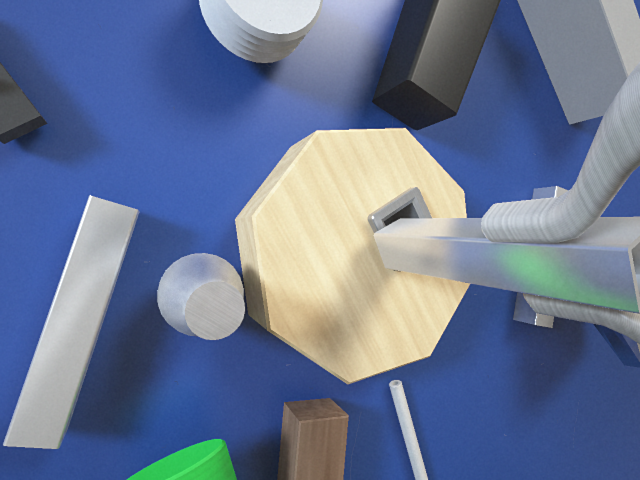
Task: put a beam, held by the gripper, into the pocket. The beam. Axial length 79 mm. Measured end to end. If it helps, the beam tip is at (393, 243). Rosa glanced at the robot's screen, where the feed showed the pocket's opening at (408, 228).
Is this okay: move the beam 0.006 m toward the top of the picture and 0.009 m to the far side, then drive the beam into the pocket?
Not yet. Swing the beam's rear end 4 degrees to the near side, pivoting on its tip. Turn it 5 degrees counterclockwise, as seen from its rear end. Then make that move, and guide it straight in.

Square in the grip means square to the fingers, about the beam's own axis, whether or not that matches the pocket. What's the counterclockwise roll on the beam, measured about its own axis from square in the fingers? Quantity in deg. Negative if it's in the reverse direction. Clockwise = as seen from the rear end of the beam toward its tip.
-17

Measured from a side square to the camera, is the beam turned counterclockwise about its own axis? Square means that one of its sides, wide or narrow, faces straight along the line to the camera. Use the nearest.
yes

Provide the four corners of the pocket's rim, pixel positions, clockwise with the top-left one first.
(385, 221), (414, 201), (430, 235), (402, 256)

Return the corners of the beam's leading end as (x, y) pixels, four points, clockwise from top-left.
(372, 233), (402, 217), (413, 252), (385, 269)

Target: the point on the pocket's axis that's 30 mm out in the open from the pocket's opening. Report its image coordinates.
(465, 227)

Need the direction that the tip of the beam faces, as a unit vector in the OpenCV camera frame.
[-0.47, -0.05, 0.88]

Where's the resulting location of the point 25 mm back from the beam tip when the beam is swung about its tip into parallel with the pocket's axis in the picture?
(439, 245)

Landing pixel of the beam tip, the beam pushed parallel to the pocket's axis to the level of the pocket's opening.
(389, 243)
